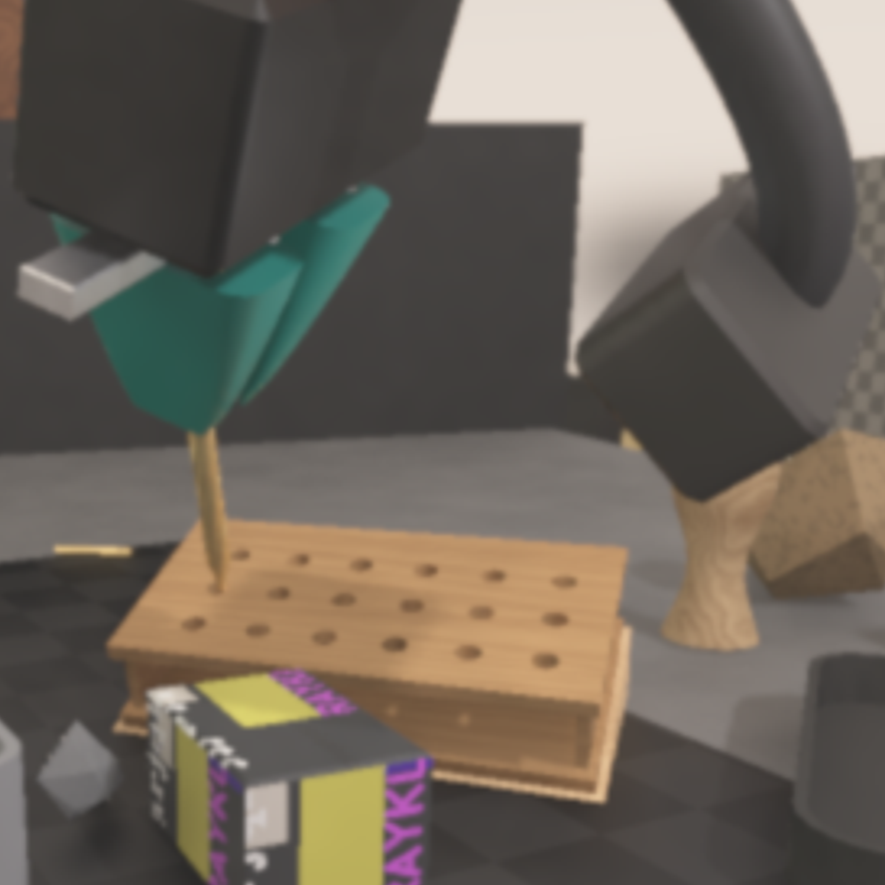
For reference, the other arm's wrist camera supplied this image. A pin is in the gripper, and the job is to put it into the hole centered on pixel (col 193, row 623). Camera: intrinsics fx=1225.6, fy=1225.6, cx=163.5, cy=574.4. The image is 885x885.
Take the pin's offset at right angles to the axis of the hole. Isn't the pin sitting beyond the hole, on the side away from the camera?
No

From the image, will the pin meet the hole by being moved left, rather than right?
Yes

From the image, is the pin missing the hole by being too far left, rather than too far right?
No

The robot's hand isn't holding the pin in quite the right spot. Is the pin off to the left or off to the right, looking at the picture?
It's off to the right.
